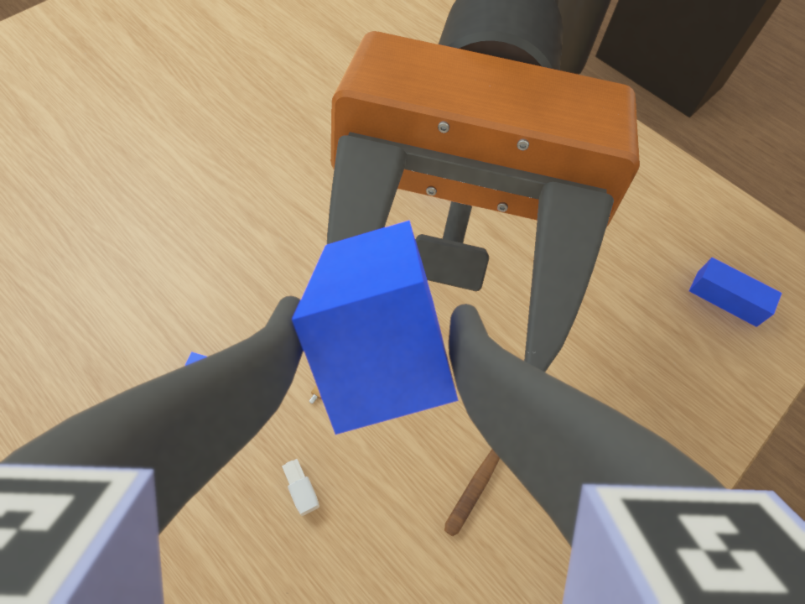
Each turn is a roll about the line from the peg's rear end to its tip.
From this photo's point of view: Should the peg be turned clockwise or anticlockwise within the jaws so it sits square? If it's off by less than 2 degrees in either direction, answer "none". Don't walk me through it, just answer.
clockwise
